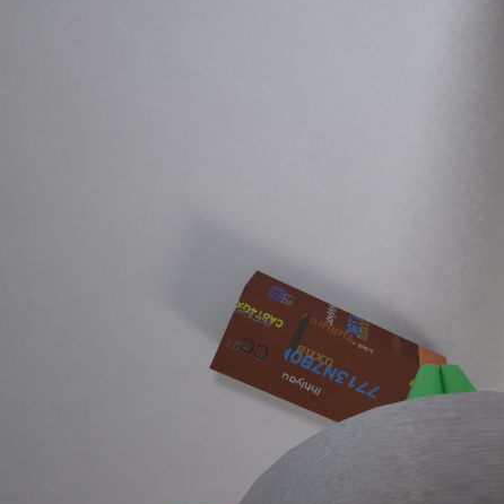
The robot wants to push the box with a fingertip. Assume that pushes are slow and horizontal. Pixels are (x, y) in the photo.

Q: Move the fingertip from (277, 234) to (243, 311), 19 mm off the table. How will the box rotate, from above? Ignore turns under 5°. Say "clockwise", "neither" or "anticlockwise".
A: anticlockwise

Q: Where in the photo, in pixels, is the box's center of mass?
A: (331, 362)

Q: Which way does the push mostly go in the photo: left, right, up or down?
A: down
